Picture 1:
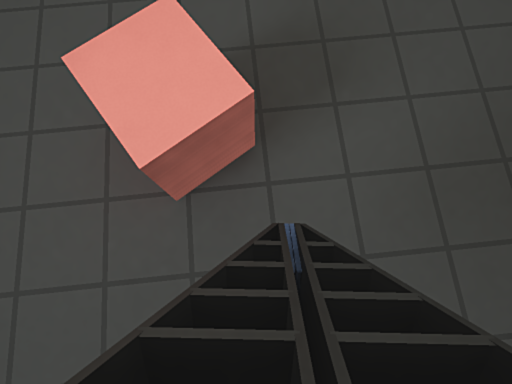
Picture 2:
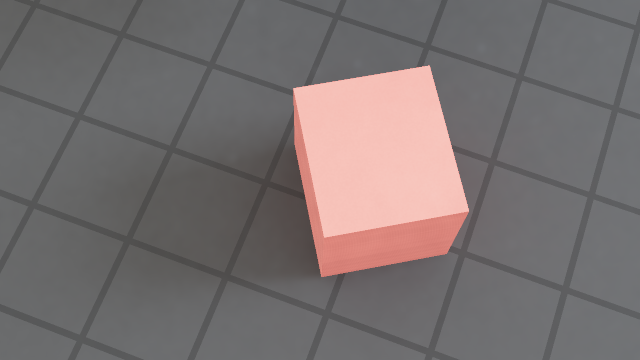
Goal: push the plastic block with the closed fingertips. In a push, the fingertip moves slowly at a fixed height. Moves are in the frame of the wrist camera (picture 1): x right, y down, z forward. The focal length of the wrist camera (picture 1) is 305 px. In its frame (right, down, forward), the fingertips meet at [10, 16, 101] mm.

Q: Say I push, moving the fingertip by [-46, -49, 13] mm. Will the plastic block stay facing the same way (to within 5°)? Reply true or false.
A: false
